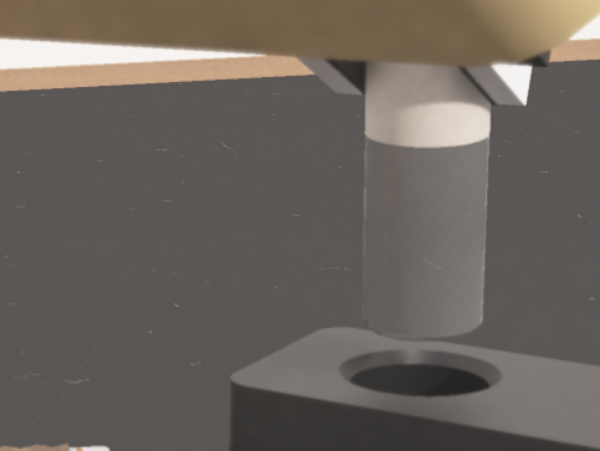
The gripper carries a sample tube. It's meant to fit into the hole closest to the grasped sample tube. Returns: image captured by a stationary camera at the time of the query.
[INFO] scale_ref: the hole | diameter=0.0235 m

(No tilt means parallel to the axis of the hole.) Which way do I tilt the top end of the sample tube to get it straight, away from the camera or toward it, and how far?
Away from the camera, 3 degrees
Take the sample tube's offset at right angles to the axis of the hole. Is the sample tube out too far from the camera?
No
